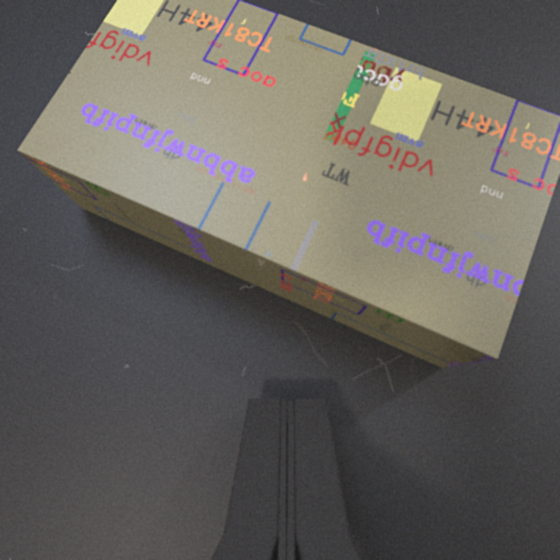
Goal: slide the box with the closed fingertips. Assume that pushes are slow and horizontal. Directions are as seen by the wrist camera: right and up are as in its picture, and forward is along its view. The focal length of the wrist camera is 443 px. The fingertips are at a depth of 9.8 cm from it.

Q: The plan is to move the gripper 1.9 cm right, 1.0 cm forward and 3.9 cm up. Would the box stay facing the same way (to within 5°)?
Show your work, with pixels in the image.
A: The push goes from [287, 417] to [363, 247].
In the image, it goes mostly up.
The center of mass is at [295, 170]. Projected to the push's height, it's at [294, 187].
The push's line passes right of the center of mass.
Pushing up, right of the center of mass, turns it counterclockwise.
Answer: No.
